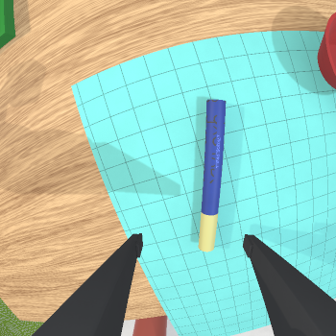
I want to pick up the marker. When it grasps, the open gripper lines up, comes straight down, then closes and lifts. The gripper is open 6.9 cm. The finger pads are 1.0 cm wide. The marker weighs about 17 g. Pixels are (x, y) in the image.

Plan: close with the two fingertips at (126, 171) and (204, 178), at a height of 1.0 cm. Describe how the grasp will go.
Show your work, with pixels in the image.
Way in: a finger hits the marker at (211, 176).
Answer: A finger hits the marker on the way in.
